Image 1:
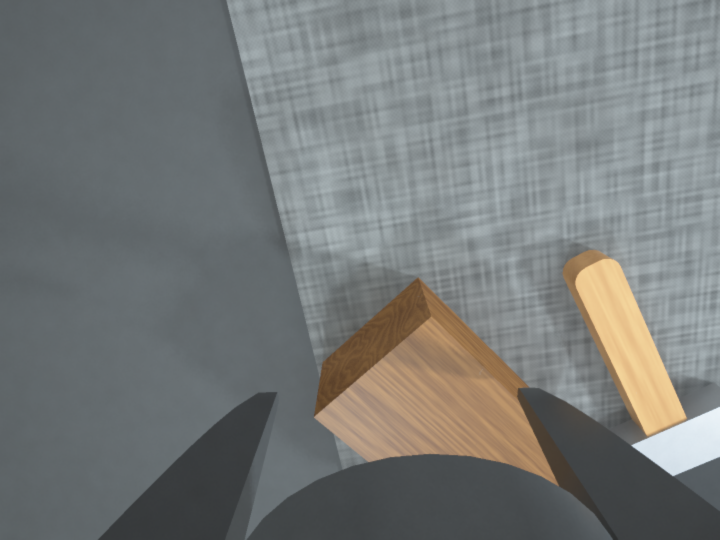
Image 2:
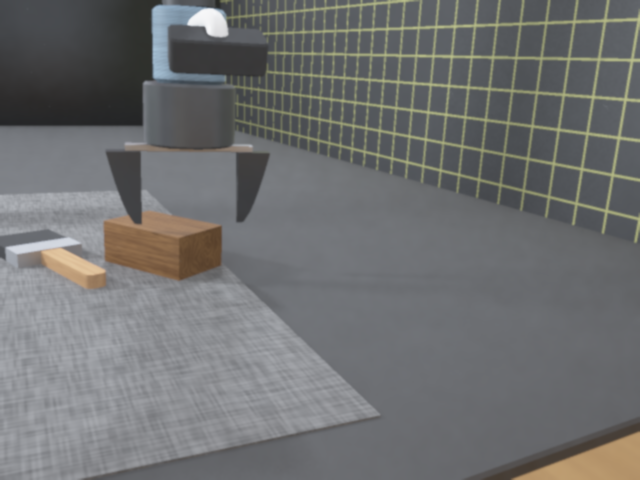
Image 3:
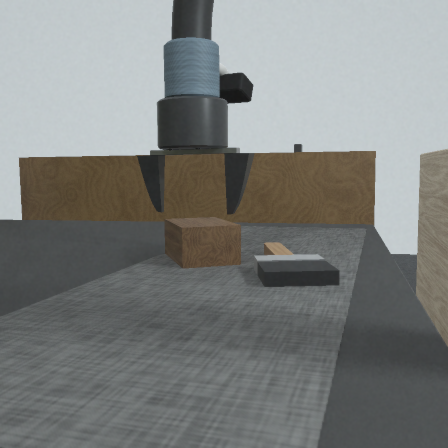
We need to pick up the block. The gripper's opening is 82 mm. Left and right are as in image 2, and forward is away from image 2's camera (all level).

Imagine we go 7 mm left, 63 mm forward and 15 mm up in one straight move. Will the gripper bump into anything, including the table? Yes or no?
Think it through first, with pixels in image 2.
Path of the gripper's tip: [190, 223] to [194, 192]
Height above the table: 45 mm to 60 mm
Nothing is in the way.
Answer: No
